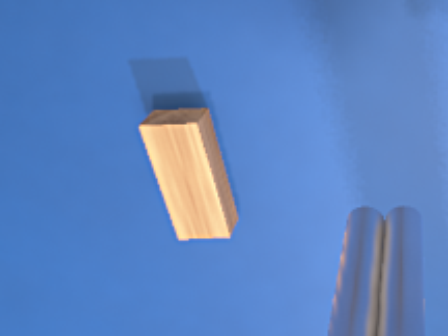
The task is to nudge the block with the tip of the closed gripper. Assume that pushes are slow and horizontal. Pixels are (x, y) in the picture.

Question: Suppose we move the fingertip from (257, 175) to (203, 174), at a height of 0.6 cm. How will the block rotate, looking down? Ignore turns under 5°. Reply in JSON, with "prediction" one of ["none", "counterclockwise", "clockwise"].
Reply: {"prediction": "none"}

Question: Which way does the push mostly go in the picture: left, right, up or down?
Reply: left
